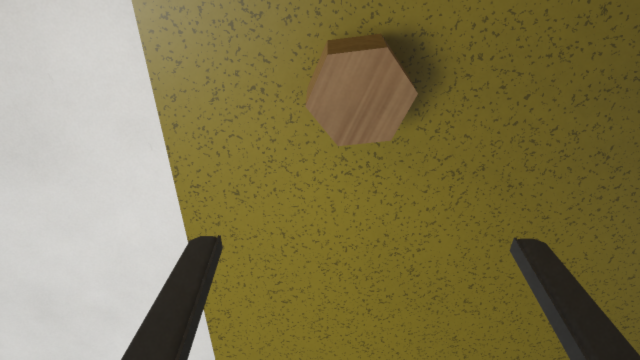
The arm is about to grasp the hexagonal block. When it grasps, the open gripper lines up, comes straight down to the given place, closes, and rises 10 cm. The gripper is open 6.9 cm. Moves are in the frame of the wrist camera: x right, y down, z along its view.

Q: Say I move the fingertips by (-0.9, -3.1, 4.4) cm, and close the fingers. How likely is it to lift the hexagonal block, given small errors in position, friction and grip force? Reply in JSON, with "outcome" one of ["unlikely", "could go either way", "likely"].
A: {"outcome": "unlikely"}

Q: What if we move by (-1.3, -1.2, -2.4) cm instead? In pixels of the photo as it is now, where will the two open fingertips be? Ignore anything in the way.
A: (119, 196) and (500, 199)
